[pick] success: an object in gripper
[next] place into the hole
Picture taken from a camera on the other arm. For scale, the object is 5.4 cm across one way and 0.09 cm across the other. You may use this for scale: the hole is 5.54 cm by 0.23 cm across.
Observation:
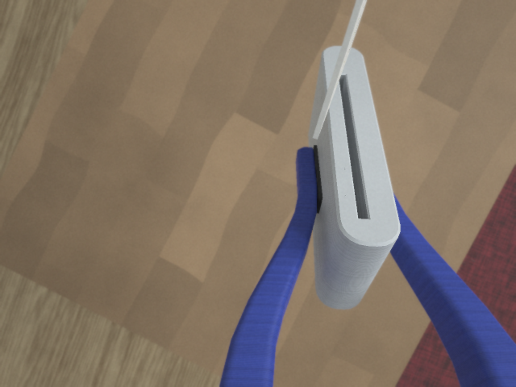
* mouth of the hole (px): (351, 133)
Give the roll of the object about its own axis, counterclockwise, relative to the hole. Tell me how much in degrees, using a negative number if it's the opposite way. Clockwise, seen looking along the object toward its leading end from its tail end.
-16
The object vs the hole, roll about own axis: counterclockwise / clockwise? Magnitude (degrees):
16 deg clockwise
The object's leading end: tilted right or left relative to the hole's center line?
left
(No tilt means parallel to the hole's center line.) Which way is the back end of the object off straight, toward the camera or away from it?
Away from the camera, by 14°.
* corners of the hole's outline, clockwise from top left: (338, 73), (345, 74), (368, 217), (358, 217)
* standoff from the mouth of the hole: 17.9 mm
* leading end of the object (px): (335, 84)
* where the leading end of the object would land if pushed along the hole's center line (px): (323, 141)
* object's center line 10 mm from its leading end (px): (350, 40)
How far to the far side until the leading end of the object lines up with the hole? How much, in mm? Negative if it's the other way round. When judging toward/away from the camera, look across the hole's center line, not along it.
+5.2
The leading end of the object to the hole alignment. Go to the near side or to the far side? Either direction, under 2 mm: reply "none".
far side
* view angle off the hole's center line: 49 deg
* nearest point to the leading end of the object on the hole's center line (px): (367, 77)
